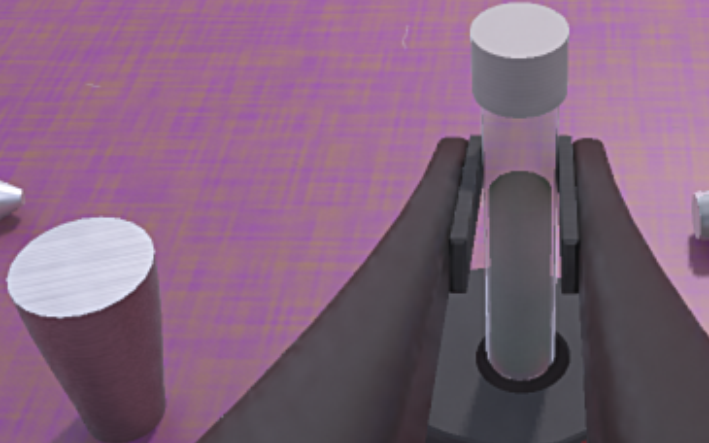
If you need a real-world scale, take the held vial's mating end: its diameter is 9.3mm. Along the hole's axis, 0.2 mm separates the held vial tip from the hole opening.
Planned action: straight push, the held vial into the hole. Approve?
Yes. It's lined up and straight, so slide it straight in.

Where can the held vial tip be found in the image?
[520, 356]

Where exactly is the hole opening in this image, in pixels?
[523, 356]

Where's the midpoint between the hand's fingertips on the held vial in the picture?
[520, 156]

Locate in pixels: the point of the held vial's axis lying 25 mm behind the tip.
[520, 222]

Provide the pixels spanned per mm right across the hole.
7.3

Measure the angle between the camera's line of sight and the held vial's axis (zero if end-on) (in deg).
41

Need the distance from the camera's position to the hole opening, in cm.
18.2 cm

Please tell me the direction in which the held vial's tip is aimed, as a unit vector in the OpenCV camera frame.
[0.00, 0.81, 0.59]
